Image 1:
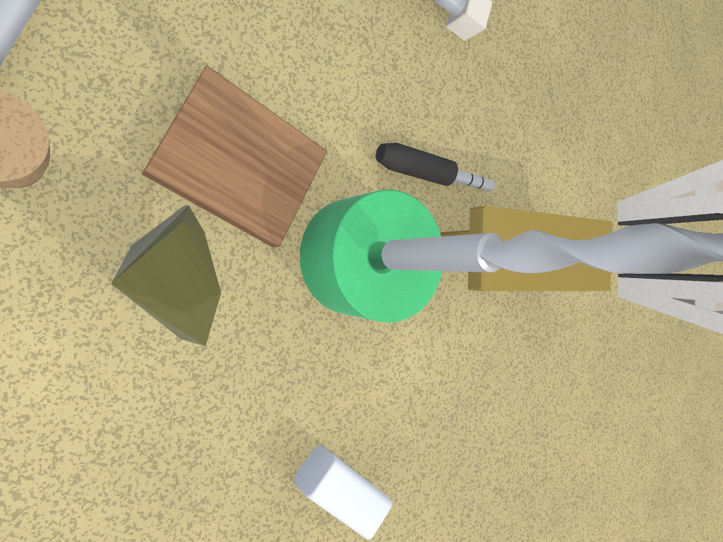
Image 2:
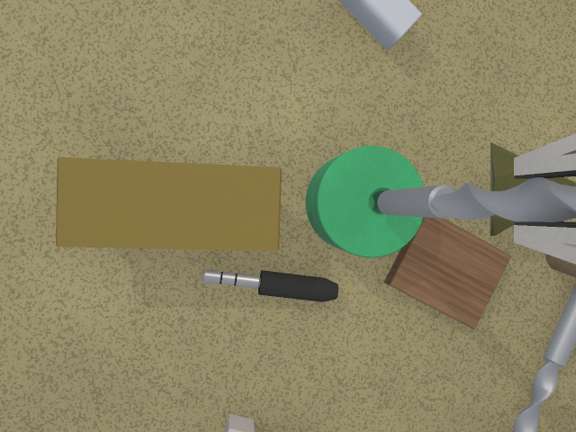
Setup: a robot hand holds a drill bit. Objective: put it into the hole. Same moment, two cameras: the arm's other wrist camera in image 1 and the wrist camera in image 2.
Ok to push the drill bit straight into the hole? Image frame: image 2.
Yes. It's lined up and straight, so guide it straight in.
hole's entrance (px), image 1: [382, 255]
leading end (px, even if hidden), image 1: [392, 254]
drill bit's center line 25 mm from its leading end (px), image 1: [433, 254]
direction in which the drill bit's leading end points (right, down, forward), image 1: [-0.50, -0.02, 0.86]
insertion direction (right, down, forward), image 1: [-0.50, -0.02, 0.86]
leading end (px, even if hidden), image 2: [388, 202]
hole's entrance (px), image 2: [382, 202]
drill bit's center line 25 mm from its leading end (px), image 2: [411, 202]
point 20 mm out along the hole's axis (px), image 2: [399, 202]
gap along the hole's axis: 7.2 mm
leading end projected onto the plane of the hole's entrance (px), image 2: [382, 202]
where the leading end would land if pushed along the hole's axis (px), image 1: [382, 255]
